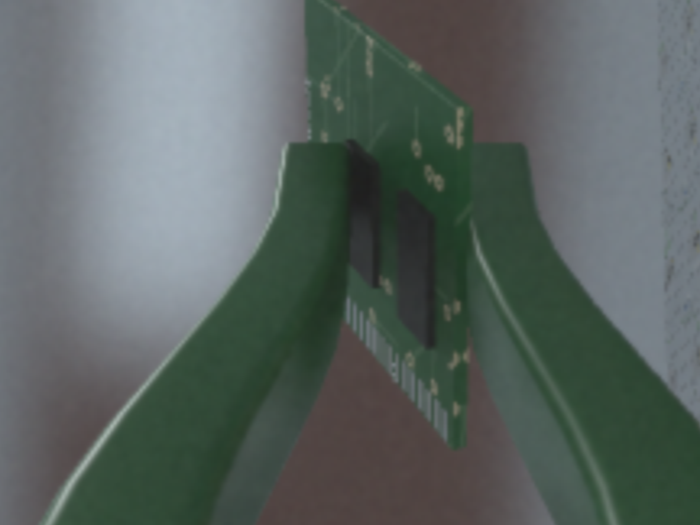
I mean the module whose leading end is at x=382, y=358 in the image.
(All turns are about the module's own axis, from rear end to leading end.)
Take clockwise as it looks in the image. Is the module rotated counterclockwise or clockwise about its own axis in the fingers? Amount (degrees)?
counterclockwise, 24 deg
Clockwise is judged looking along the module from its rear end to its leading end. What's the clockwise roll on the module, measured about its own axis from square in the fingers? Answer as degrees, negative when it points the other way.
-24
